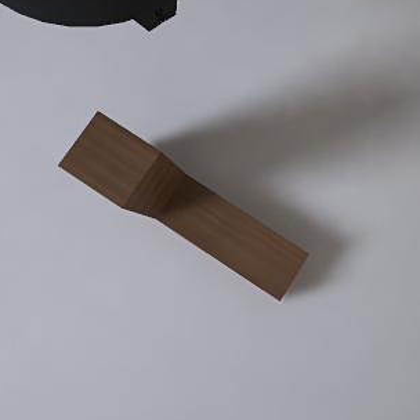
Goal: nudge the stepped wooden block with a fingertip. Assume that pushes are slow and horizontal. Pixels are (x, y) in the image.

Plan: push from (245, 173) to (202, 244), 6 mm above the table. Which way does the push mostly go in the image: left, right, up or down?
down

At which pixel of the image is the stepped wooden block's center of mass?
(161, 190)

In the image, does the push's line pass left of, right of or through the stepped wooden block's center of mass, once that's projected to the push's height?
Right of it

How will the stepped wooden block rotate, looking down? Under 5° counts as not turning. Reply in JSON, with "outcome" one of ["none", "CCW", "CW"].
{"outcome": "CW"}
